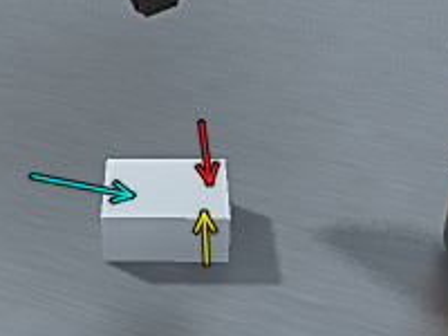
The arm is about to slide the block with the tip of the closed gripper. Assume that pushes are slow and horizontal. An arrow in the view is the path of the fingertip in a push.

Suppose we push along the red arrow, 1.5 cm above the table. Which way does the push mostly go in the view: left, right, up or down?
down

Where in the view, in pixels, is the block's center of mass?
[165, 208]

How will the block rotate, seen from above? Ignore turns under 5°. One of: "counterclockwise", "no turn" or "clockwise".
clockwise
